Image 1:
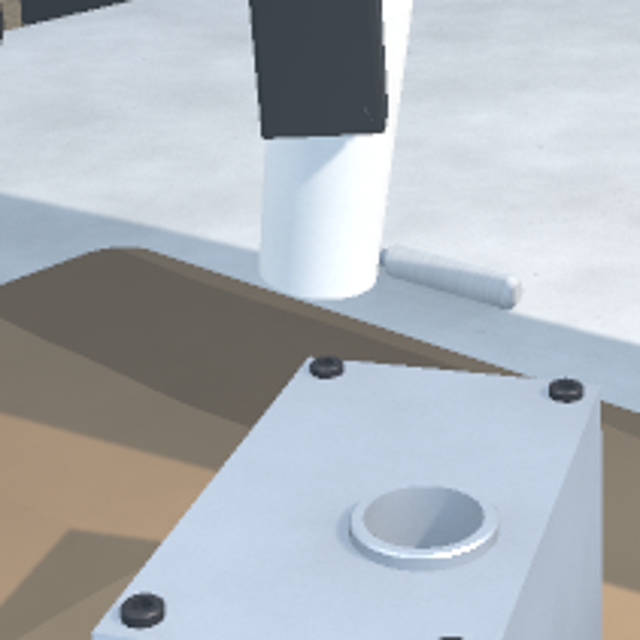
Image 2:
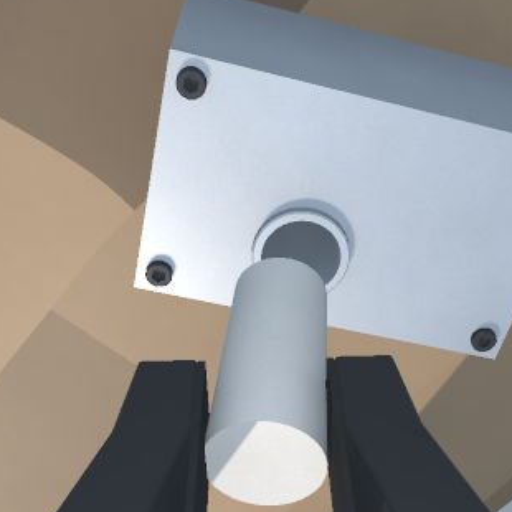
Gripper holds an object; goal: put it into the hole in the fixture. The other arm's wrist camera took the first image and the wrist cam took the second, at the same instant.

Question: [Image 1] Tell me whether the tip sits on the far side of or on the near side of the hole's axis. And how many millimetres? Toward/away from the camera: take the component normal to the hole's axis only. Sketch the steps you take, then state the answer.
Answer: Image 1: tip at (317, 271), hole at (423, 516)
Image 2: tip at (280, 296), hole at (301, 258)
Let g be the gap along the axis, d the offset away from image 1's camera, and s the offset to the right in image 1
s ≈ -14.7 mm
In image 1 it looks 35.1 mm out along the axis: 0.87 g + 0.49 d + 0.01 s = 35.1
In image 2 it looks -4.3 mm across the axis (right is positive): 1.0 d + 0.01 s = -4.3
Solving: g = 42.9 mm, d = -4.2 mm
Final answer: 4.2 mm to the near side
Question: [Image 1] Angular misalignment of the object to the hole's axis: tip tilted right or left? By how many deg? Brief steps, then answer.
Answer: Tip at (317, 271)
20 mm back along its center line: (329, 146)
If it were straight, that would be at (312, 142)
The difference has a component of 17.3 px right
At about 6.91 px/mm, that's 17.3 / 6.91 = 2.5 mm
Its tail end leans asin(2.5 / 20) = 7° that way, so its tip points left
Final answer: 7° left
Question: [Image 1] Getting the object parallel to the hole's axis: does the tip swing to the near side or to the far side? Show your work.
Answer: If it were straight, the object would be seen about 68° from end-on
It's seen about 64° from end-on
Its tail end leans 68 - 64 = 4° to the near side, so its tip points to the far side
Final answer: Near side
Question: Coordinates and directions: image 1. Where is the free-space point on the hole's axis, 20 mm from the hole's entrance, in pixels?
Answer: (420, 398)
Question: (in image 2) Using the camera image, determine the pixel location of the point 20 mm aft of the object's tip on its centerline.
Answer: (273, 366)
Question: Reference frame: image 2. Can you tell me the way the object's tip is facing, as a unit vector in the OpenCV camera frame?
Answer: [0.05, -0.72, 0.69]
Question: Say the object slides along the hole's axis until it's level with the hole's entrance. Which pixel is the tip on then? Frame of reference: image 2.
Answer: (278, 201)
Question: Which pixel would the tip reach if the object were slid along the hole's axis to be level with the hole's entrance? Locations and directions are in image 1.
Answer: (329, 534)
